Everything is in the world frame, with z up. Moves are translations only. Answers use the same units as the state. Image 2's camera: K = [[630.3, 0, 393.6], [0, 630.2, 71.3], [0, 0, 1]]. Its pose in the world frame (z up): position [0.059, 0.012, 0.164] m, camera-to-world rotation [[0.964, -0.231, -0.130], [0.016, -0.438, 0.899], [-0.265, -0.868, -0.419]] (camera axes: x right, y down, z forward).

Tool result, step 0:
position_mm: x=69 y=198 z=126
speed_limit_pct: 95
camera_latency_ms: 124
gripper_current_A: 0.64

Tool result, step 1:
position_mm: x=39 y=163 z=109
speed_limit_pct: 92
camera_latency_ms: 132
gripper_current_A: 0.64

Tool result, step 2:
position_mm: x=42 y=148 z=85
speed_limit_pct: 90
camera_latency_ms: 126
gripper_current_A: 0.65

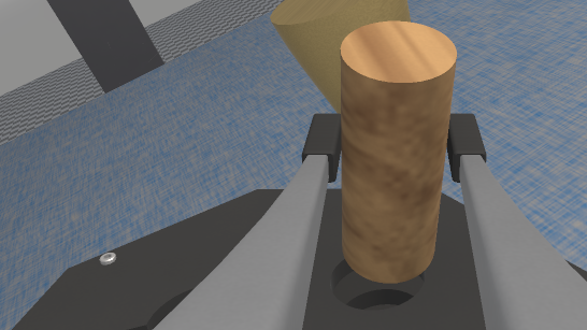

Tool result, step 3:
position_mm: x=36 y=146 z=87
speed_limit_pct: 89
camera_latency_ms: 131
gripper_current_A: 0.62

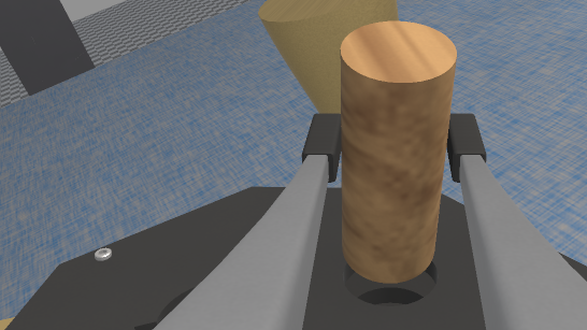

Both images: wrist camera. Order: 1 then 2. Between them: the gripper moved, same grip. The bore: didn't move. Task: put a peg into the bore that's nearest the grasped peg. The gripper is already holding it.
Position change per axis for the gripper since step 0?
x=-33 y=-52 z=-39
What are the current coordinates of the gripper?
x=36 y=146 z=87
